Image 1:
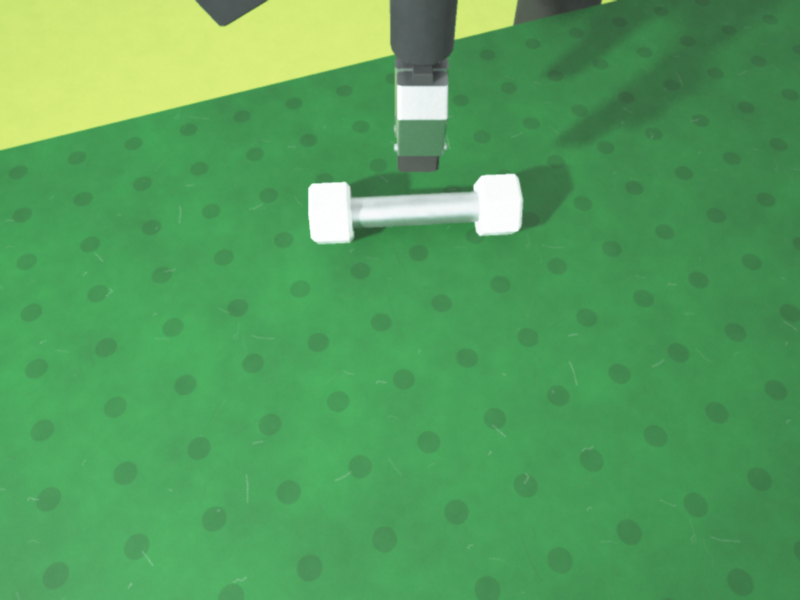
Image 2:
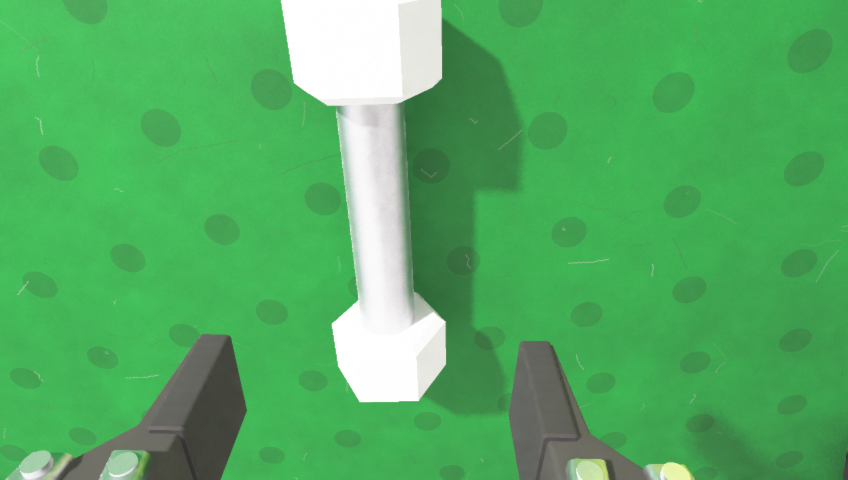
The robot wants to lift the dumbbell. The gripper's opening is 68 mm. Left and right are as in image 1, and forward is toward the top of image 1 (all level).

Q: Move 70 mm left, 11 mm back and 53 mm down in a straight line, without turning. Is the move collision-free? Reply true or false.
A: true
